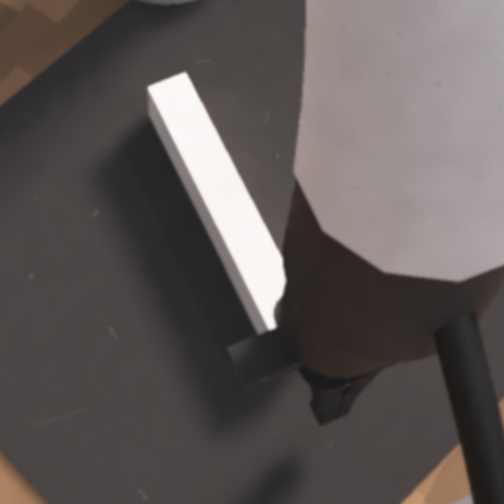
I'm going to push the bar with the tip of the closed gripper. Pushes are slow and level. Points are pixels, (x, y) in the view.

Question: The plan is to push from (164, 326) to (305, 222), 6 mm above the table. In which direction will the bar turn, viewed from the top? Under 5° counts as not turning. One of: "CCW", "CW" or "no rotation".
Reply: CCW
